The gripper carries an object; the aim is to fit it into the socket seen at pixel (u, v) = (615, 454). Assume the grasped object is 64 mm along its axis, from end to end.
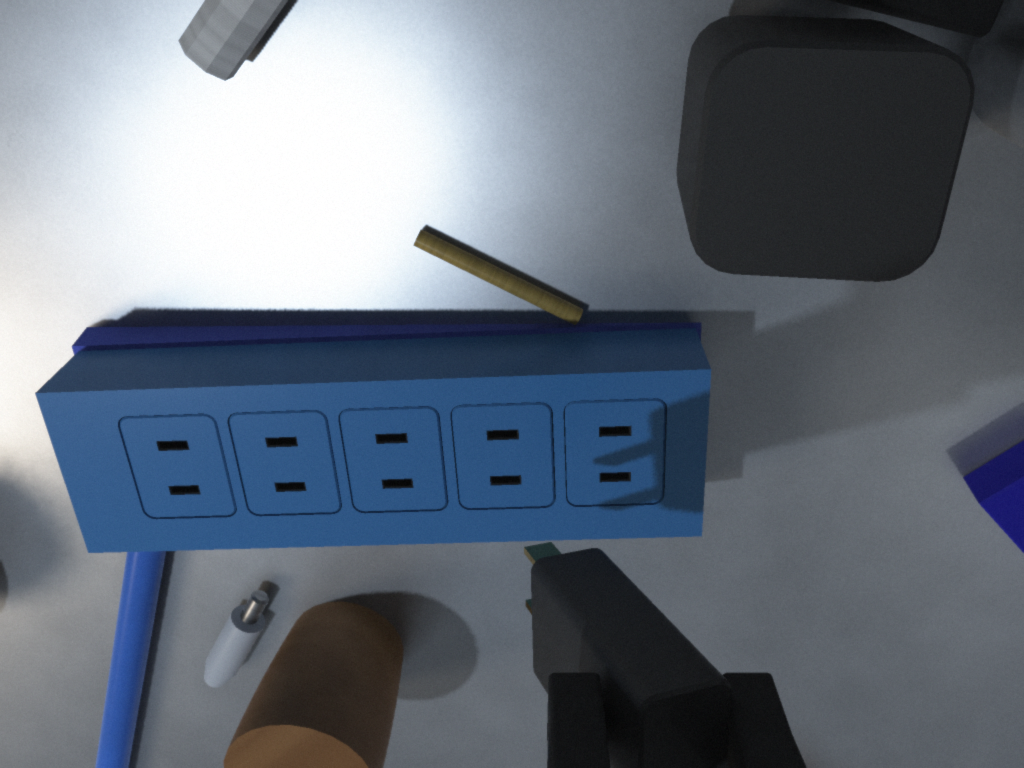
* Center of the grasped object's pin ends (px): (537, 573)
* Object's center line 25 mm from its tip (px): (583, 632)
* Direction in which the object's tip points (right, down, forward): [-0.33, -0.27, 0.91]
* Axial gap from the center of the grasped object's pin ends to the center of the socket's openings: 2.72 cm
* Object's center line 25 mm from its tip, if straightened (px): (537, 657)
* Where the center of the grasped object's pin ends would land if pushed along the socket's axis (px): (537, 500)

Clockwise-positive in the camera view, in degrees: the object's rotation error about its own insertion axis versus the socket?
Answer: 3°

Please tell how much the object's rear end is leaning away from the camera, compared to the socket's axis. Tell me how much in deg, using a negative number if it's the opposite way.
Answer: -9

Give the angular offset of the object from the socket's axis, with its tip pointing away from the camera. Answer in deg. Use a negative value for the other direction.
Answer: 9

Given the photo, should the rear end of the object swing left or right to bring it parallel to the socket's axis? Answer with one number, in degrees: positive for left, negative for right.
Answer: 21

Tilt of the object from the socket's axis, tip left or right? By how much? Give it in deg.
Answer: 21° left

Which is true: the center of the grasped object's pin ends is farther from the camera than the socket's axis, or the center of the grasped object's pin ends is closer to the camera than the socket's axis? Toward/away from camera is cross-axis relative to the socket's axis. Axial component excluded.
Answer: Farther

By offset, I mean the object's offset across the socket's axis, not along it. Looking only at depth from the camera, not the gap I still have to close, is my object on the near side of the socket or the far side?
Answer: It's on the far side.

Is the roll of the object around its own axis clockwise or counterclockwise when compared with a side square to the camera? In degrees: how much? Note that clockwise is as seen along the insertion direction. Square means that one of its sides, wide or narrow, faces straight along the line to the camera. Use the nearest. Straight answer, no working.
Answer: 32° clockwise
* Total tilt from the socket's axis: 23°
